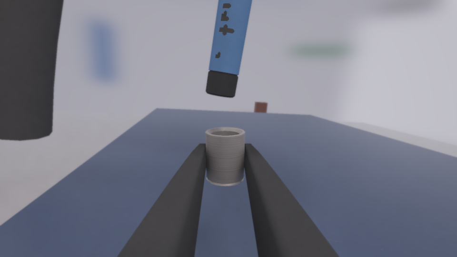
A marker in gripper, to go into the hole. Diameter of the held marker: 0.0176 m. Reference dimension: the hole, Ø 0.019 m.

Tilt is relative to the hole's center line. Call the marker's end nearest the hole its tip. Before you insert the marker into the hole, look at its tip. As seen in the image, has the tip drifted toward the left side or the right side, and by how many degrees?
The left side, 10 degrees
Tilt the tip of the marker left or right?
Right
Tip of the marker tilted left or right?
Left
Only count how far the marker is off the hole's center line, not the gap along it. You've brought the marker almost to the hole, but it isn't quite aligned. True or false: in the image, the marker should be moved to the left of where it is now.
False
